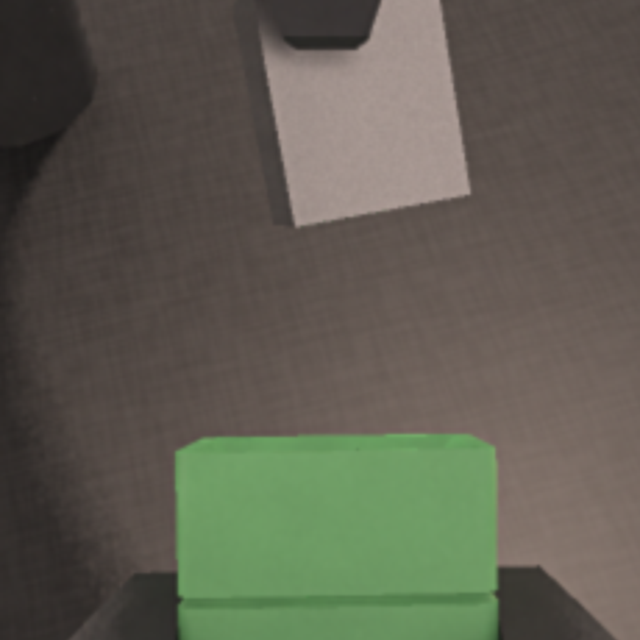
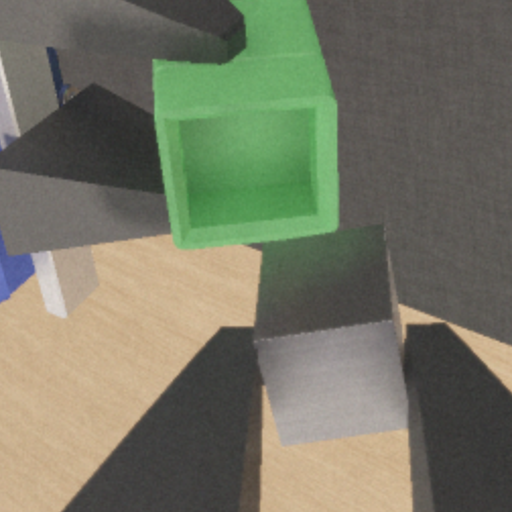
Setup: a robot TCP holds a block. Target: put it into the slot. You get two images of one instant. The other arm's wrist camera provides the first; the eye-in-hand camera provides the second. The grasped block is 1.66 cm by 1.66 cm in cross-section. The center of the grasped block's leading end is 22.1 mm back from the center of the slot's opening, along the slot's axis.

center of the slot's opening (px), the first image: [335, 442]
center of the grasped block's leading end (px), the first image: [366, 210]
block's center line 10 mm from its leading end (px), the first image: [348, 107]
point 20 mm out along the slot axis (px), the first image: [332, 222]
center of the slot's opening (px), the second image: [252, 176]
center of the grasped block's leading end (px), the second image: [333, 283]
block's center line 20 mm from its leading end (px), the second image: [335, 375]
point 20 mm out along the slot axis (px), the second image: [265, 263]
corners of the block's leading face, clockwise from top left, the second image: [262, 242], [383, 223], [401, 322], [287, 339]
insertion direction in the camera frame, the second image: [-0.16, -0.63, 0.76]
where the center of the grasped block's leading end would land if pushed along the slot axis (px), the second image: [311, 187]
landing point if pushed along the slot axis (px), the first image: [370, 437]

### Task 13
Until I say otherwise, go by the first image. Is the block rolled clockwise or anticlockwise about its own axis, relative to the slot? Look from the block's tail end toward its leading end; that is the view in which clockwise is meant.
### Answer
anticlockwise

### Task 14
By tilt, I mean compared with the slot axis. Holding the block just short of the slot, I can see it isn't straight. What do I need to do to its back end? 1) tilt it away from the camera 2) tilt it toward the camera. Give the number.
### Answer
1

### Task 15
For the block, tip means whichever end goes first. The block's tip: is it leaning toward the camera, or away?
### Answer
away

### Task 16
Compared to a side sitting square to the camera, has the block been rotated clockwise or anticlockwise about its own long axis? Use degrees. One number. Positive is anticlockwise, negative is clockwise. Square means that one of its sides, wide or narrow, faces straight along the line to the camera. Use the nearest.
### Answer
+11

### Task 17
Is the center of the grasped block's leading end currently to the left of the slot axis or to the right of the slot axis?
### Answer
right

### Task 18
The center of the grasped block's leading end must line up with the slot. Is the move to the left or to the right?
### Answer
left

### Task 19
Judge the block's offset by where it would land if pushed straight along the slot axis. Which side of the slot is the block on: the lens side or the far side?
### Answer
the far side

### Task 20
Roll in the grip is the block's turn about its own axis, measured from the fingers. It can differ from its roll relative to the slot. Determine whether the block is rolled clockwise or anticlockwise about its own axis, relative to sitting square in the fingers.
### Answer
anticlockwise

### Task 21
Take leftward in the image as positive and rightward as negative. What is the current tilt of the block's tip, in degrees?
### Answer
-9°
